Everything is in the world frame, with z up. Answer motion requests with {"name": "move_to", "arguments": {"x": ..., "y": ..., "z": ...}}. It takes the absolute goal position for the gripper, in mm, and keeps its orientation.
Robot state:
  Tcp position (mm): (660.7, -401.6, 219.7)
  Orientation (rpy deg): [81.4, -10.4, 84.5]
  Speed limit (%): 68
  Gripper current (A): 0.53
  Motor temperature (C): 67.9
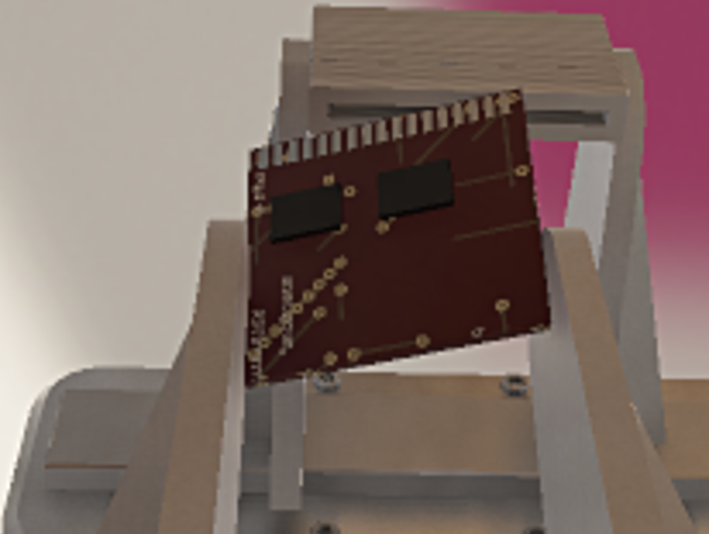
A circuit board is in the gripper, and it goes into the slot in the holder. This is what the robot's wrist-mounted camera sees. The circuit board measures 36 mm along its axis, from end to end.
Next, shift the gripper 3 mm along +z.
{"name": "move_to", "arguments": {"x": 660.7, "y": -401.6, "z": 222.7}}
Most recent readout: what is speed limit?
68%
